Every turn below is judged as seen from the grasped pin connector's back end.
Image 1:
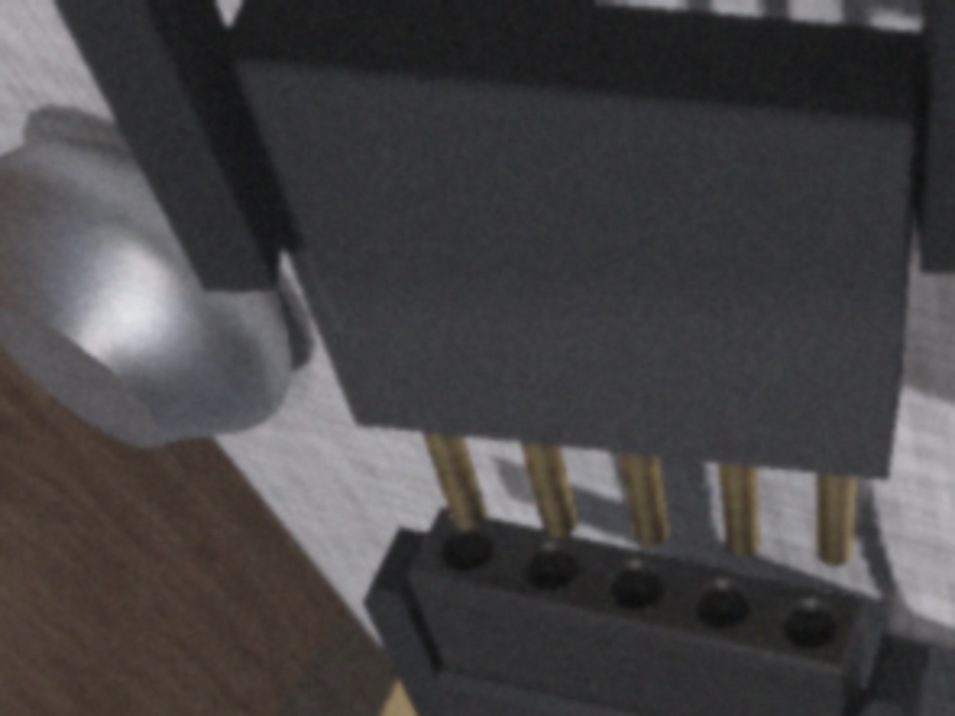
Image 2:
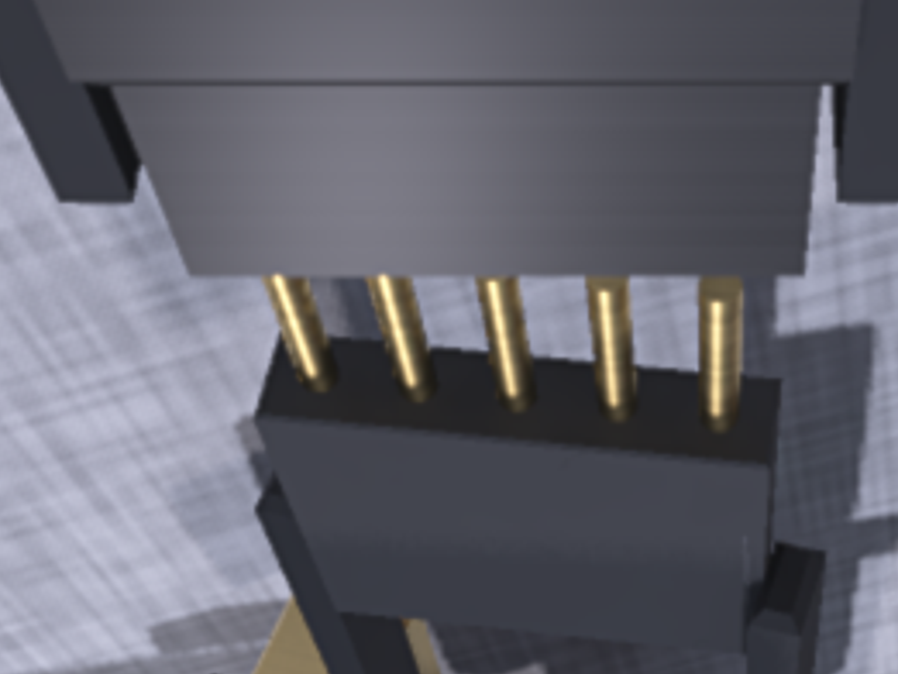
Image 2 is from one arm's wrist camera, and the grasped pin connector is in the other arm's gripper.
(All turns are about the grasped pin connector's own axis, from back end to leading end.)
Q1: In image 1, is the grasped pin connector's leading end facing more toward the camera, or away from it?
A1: Away
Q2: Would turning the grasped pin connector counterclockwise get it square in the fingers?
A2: Yes
